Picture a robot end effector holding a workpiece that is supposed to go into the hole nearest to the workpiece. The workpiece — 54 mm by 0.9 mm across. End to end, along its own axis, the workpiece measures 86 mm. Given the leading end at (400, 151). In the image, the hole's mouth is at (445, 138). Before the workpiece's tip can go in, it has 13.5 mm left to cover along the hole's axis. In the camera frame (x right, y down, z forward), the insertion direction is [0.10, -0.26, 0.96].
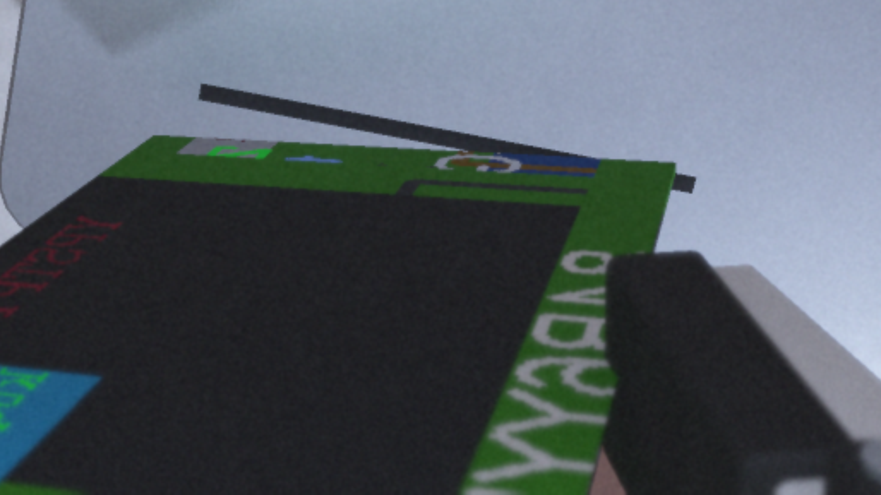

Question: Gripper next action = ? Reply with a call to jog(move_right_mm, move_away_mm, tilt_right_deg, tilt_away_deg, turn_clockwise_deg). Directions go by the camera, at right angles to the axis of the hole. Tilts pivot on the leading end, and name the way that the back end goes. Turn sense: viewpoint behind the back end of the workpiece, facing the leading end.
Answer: jog(4.8, 3.8, 15, 5, 13)
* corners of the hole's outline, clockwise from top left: (204, 83), (692, 176), (688, 192), (201, 100)
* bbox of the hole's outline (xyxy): [201, 83, 692, 192]
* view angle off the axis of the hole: 18.4°
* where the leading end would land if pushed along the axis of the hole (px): (395, 112)
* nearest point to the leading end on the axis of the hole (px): (453, 178)
